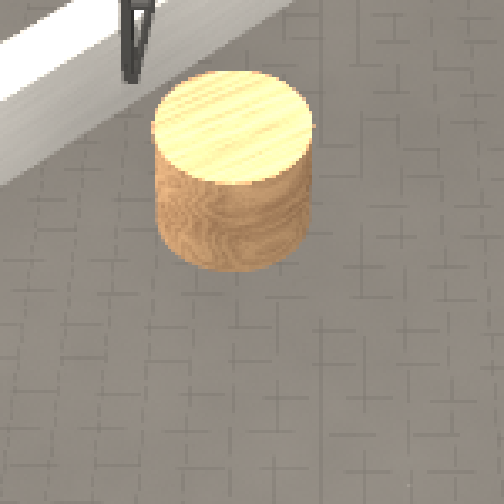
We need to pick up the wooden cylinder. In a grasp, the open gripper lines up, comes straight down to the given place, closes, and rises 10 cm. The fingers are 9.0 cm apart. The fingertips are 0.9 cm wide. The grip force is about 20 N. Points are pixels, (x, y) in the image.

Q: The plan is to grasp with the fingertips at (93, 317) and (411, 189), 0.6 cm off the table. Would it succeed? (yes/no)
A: no
